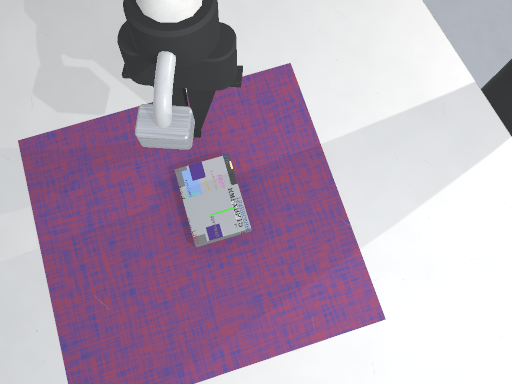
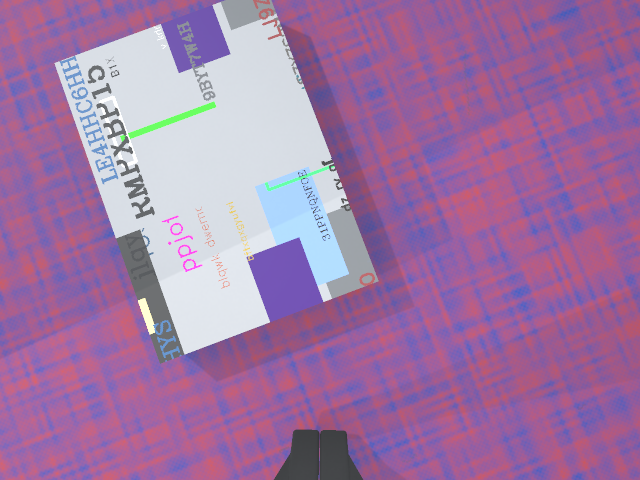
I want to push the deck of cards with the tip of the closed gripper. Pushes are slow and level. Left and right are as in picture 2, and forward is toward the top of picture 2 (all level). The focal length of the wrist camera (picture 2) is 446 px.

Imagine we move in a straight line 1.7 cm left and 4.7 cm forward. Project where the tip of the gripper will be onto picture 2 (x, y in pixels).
(259, 274)

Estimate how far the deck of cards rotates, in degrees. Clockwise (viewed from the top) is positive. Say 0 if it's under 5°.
0
